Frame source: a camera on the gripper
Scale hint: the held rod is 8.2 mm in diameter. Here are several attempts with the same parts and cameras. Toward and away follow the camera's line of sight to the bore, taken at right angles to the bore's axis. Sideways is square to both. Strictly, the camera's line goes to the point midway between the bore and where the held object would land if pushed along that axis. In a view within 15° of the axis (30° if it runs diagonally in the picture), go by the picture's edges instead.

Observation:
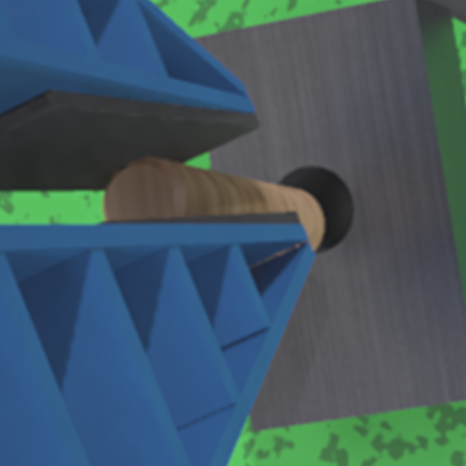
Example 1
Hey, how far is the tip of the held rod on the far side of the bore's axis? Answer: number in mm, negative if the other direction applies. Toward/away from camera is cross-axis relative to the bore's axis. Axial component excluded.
-0.7
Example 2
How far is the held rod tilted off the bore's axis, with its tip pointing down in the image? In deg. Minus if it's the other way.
+6
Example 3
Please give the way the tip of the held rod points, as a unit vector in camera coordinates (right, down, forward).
[0.21, 0.10, 0.97]

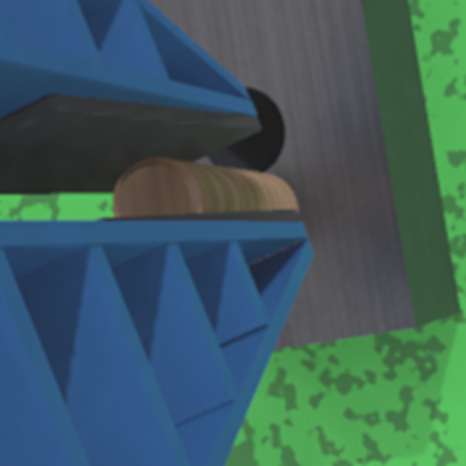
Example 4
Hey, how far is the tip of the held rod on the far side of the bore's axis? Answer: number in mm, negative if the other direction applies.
-2.4
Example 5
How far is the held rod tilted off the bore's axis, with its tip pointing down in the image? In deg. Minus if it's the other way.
+3
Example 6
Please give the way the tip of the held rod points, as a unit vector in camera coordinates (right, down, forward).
[0.07, 0.04, 1.00]

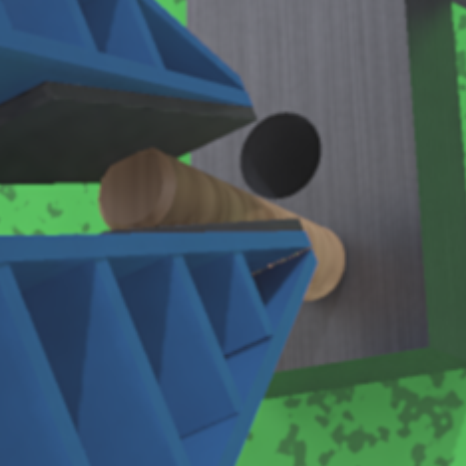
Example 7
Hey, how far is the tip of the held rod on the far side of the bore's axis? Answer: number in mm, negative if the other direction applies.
-10.4
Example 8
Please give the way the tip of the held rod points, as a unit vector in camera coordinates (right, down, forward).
[0.33, 0.26, 0.91]

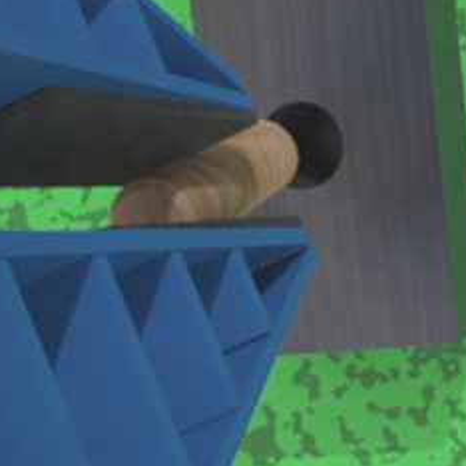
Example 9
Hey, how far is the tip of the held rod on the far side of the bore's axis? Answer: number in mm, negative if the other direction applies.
+1.5
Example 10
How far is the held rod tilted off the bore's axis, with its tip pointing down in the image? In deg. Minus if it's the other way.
-8
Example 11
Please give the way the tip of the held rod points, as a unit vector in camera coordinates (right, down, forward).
[0.09, -0.21, 0.97]

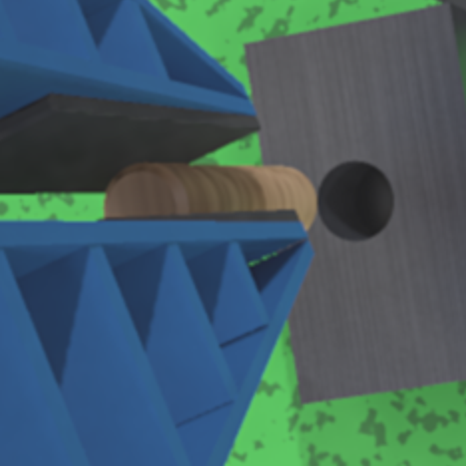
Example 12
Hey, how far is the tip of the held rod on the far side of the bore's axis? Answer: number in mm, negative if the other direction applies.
0.0
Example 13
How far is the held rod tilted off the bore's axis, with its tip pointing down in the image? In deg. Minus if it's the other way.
0
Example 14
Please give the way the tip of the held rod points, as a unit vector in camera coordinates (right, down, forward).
[0.18, 0.00, 0.98]

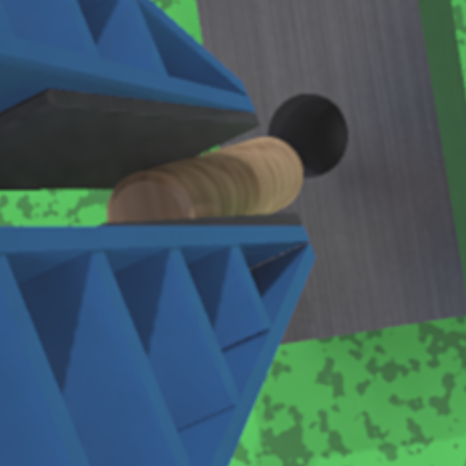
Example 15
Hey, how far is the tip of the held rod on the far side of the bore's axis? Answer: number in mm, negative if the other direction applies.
-1.4
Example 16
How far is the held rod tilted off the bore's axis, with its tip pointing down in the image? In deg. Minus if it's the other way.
-7
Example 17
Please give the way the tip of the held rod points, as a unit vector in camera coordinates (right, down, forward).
[0.11, -0.13, 0.99]

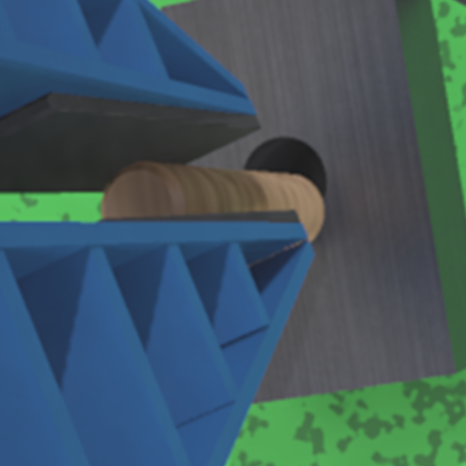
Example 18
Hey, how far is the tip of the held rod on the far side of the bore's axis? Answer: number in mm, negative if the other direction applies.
-2.5
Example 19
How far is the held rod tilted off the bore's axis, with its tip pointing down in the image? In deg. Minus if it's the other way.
+2
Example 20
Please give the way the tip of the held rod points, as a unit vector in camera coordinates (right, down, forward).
[0.22, 0.03, 0.98]

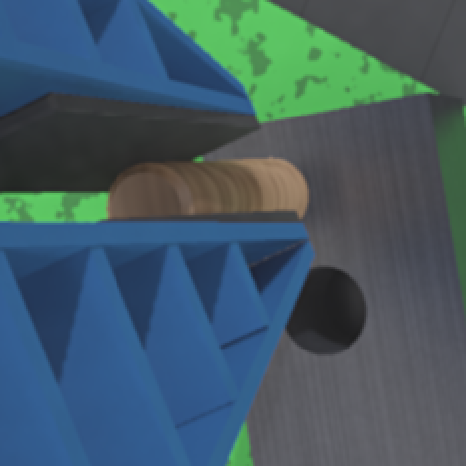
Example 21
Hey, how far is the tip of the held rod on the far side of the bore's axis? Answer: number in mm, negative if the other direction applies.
+1.6
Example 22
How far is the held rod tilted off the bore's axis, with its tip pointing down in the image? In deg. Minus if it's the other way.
-1
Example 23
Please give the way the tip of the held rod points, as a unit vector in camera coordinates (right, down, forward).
[0.13, -0.03, 0.99]
